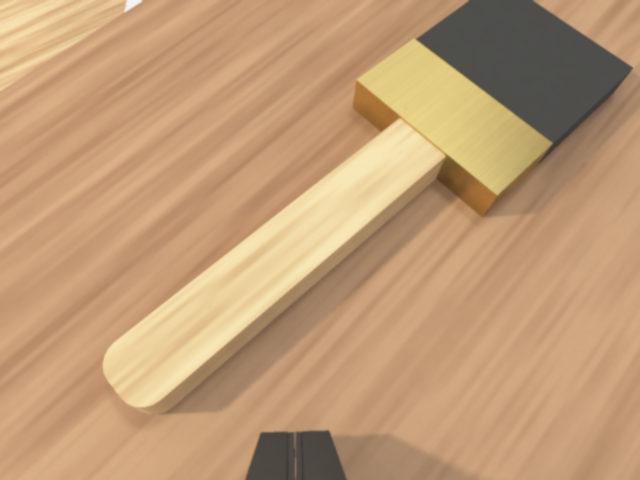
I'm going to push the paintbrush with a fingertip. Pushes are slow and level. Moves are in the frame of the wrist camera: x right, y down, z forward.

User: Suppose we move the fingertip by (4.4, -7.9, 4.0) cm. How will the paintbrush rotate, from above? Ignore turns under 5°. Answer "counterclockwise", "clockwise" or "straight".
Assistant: straight

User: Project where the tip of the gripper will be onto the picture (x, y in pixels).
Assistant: (449, 139)
